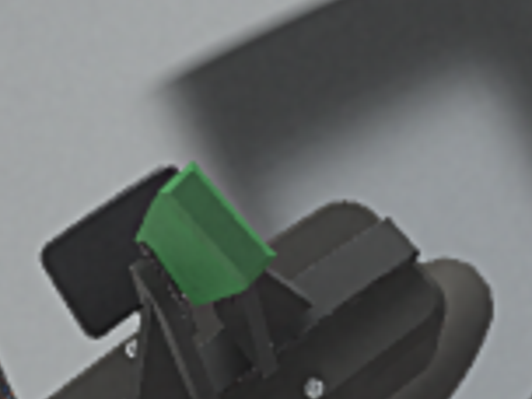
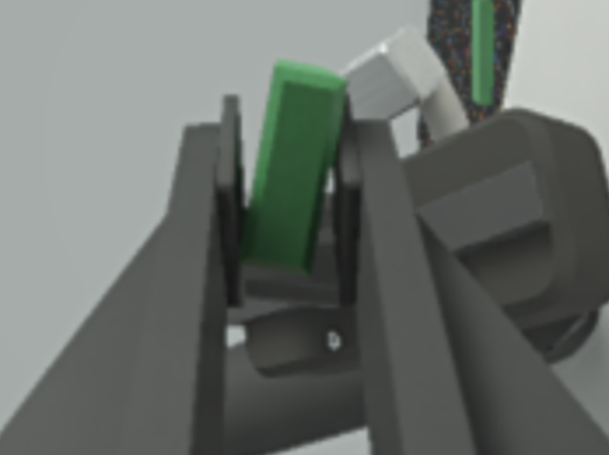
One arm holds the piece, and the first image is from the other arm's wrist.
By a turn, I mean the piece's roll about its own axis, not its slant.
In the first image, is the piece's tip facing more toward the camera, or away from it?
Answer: Toward
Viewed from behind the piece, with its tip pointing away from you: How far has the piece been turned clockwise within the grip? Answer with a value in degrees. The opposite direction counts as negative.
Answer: 12
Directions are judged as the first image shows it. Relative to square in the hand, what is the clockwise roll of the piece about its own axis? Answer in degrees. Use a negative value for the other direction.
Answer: -12
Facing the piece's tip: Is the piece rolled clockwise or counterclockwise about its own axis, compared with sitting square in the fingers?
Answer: Counterclockwise
